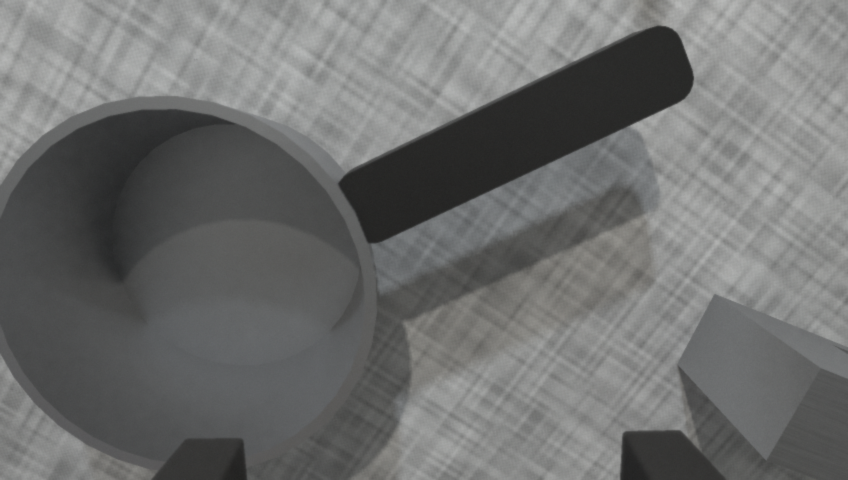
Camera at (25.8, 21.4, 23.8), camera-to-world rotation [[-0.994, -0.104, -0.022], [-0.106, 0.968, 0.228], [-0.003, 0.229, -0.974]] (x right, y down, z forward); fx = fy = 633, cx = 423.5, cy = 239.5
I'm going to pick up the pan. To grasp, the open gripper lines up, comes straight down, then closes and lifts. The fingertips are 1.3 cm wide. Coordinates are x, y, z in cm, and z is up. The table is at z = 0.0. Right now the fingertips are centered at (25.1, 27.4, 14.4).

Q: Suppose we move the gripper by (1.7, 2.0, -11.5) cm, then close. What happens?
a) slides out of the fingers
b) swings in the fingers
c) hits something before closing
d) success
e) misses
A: b
